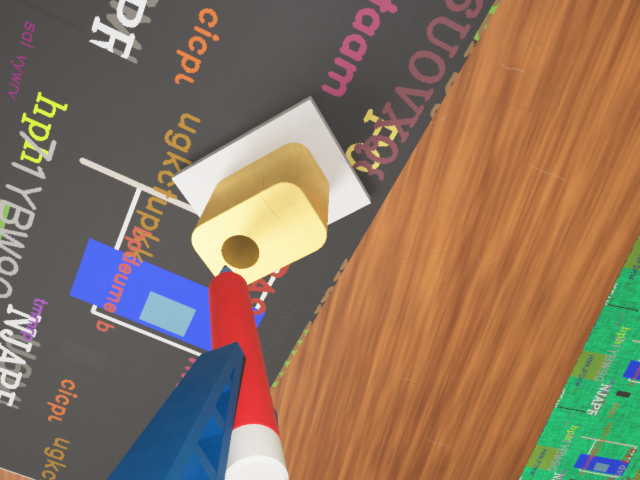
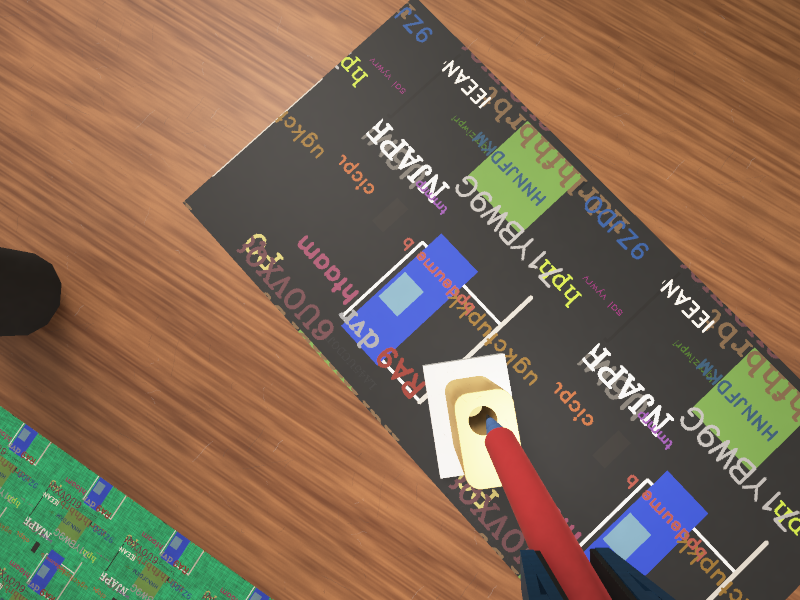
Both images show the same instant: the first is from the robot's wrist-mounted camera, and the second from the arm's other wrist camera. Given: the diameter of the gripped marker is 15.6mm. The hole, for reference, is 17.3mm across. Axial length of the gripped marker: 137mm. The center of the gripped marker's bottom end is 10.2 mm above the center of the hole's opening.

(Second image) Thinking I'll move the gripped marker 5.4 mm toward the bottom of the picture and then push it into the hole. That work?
No. Swing the gripped marker's rear end 2.2° left and 14.9° toward the top of the picture, pivoting on its leading end. Then make that move, and guide it straight in.
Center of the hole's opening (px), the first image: [240, 252]
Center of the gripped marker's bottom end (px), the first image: [225, 266]
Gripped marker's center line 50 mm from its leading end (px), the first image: [232, 317]
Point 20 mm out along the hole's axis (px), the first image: [233, 274]
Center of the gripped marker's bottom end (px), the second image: [487, 415]
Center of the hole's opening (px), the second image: [483, 420]
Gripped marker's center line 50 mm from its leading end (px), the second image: [516, 474]
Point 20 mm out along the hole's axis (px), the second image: [490, 430]
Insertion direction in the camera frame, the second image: [0.02, 0.07, 1.00]
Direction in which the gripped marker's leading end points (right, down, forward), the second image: [-0.02, -0.19, 0.98]
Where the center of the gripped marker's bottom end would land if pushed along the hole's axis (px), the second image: [483, 411]
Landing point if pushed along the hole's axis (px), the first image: [229, 255]
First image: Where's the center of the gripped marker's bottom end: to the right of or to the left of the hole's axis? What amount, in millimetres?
Left, 4.3 mm
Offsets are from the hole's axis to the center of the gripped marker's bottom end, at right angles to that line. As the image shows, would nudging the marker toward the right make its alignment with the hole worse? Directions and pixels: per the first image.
No
